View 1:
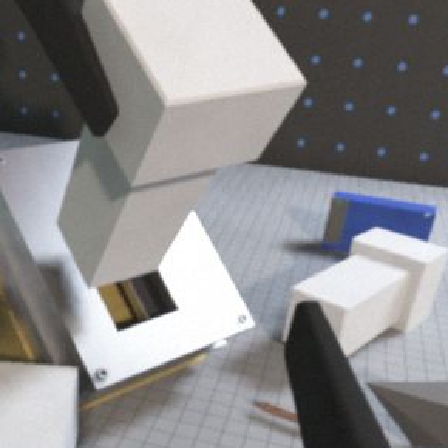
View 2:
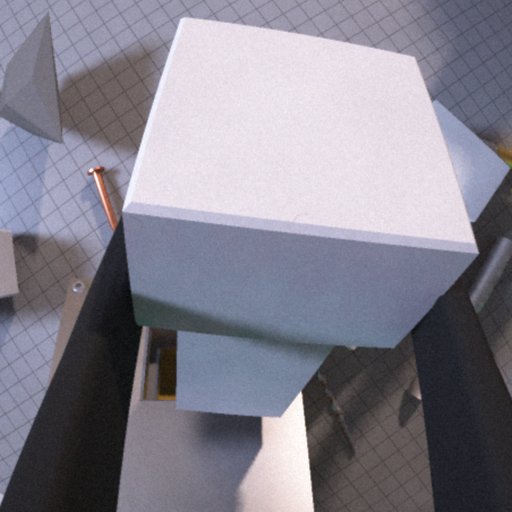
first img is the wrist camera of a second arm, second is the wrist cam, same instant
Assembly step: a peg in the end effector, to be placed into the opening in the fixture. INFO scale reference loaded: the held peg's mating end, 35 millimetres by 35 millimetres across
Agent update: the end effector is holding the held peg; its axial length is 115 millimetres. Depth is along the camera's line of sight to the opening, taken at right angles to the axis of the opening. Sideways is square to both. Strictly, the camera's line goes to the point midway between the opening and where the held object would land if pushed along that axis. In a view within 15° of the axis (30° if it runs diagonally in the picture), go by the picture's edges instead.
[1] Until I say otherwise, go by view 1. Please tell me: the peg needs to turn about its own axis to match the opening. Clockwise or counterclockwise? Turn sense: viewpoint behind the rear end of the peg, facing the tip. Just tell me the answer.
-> counterclockwise

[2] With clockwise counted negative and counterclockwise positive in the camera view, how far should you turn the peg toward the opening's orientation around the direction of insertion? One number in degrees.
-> +4°

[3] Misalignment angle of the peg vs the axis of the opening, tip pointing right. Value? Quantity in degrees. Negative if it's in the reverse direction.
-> 10

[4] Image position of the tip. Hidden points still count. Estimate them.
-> [106, 248]

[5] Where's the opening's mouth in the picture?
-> [132, 285]

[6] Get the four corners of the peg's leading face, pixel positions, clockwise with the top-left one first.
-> [58, 226], [123, 211], [154, 269], [88, 288]

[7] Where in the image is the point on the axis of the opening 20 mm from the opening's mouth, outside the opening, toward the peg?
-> [151, 265]

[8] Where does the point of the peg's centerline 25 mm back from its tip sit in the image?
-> [121, 214]

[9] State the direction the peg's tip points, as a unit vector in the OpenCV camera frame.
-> [-0.27, 0.43, 0.86]

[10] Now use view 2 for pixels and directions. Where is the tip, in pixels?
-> [231, 367]

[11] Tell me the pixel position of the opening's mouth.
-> [191, 356]

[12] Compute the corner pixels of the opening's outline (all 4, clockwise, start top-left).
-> [149, 318], [236, 316], [239, 397], [142, 398]

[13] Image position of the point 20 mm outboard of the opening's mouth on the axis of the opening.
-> [185, 330]

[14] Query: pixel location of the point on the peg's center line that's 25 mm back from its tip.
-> [239, 339]

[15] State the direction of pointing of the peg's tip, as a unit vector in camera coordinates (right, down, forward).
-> [-0.17, 0.64, 0.75]

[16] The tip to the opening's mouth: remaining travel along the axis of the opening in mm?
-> 18 mm

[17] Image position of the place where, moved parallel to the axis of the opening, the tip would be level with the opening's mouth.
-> [233, 388]

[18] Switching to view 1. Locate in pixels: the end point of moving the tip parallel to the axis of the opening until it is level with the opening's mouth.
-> [91, 267]
